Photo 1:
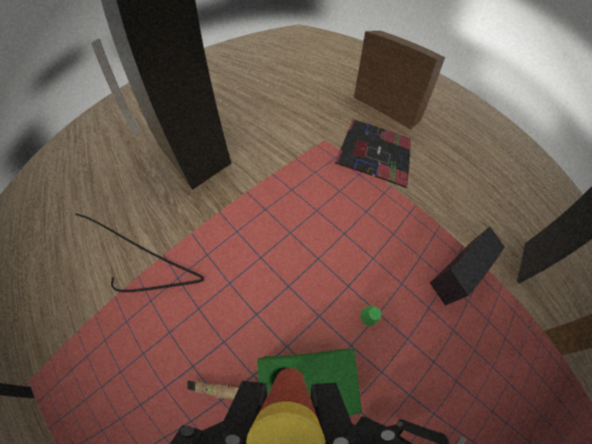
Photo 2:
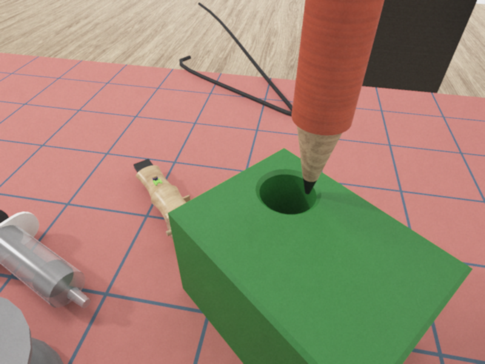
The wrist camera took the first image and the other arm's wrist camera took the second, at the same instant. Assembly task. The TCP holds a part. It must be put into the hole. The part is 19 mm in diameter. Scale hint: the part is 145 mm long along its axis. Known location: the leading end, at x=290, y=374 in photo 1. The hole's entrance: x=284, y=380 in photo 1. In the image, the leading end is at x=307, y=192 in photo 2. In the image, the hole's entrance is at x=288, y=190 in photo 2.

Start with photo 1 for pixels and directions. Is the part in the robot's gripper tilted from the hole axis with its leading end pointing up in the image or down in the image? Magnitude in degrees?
Up, 0.5°
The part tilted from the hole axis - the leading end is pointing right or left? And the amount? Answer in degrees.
Left, 0.1°
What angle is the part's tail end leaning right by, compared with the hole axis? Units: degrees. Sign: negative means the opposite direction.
0.1
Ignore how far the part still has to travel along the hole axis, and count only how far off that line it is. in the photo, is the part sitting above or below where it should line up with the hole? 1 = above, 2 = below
1
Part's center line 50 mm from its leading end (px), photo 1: x=289, y=384
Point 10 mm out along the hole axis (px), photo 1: x=283, y=382
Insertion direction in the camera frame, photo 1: [-0.01, 0.52, 0.85]
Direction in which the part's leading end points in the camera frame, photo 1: [-0.01, 0.51, 0.86]
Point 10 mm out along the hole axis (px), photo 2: x=291, y=170
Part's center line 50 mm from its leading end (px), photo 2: x=330, y=67
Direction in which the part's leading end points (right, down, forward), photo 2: [-0.01, 0.74, 0.67]
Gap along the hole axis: 0.2 mm
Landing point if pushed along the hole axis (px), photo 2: x=307, y=192
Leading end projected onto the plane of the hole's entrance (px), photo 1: x=290, y=374
